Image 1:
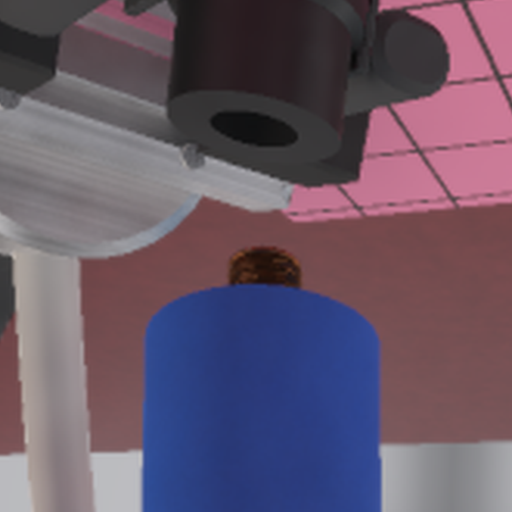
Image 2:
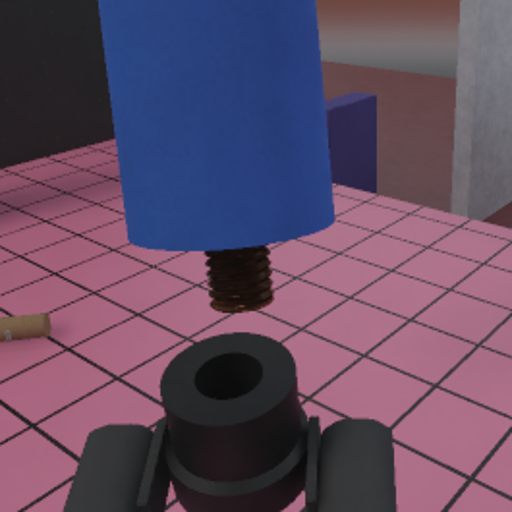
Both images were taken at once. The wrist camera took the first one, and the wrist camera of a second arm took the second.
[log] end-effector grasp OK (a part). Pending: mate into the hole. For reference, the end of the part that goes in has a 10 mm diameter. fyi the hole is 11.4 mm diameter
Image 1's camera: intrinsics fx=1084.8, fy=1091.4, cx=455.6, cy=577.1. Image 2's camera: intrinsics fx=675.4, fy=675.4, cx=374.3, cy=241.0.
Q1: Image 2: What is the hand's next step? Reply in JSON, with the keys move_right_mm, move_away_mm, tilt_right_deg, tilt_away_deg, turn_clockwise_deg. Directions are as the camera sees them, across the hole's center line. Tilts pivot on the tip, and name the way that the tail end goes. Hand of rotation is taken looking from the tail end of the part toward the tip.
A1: {"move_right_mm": -3.7, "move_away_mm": 2.7, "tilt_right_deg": -2, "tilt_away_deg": -19, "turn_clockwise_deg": 0}
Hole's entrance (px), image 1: (254, 129)
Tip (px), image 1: (265, 265)
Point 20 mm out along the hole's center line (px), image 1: (237, 283)
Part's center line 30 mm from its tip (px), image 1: (263, 475)
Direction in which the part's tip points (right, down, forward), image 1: [-0.04, -0.96, 0.28]
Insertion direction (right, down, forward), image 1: [0.11, -0.99, -0.01]
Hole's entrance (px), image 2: (229, 375)
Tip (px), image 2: (242, 303)
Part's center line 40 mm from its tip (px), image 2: (213, 30)
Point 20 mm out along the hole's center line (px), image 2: (213, 277)
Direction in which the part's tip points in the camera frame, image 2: [0.06, 0.97, 0.23]
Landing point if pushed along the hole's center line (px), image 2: (253, 381)
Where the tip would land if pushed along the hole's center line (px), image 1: (278, 143)
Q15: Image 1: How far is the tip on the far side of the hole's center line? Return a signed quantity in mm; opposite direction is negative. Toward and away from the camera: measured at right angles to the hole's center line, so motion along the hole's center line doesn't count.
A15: +3
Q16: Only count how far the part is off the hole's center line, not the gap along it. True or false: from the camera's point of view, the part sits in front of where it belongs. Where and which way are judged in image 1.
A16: False
